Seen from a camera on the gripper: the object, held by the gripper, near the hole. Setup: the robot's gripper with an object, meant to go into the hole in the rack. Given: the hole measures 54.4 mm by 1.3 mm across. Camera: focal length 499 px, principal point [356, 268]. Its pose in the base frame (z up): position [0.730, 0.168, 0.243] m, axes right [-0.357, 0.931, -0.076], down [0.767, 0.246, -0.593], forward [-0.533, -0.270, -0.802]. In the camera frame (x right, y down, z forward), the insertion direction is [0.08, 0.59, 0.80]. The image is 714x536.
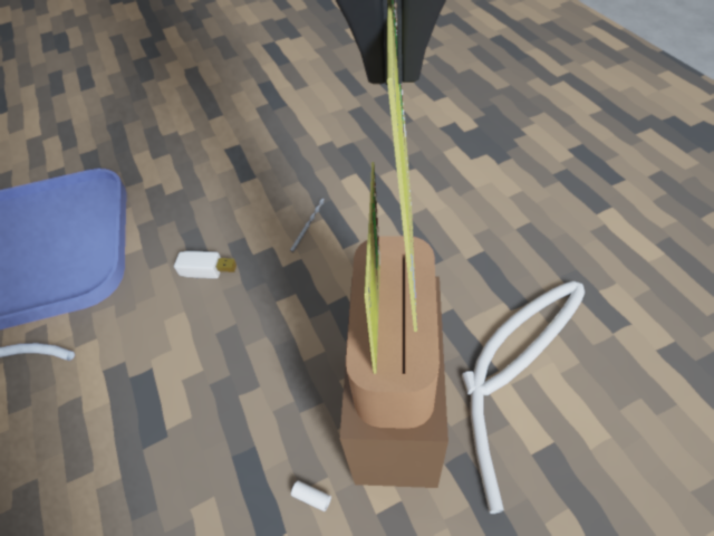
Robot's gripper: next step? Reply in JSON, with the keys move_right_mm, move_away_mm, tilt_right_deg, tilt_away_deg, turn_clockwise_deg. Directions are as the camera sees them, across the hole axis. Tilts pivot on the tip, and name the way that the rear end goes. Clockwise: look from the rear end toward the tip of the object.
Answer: {"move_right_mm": -3.1, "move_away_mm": -0.1, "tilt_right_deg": 4, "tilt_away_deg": -1, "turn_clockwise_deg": 1}
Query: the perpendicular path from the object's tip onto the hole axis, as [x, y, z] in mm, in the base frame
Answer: [1.0, -2.9, 0.0]
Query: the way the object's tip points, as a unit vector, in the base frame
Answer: [0.00, 0.07, -1.00]
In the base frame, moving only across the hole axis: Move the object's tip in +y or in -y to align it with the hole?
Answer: -y
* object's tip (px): [412, 262]
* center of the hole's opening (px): [403, 309]
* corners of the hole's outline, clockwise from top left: [402, 256], [405, 256], [405, 371], [402, 371]
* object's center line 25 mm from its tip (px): [408, 211]
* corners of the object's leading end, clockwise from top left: [409, 208], [411, 208], [417, 327], [414, 327]
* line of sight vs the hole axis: 31.7°
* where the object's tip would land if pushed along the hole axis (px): [411, 309]
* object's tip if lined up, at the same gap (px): [403, 262]
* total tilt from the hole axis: 4.2°
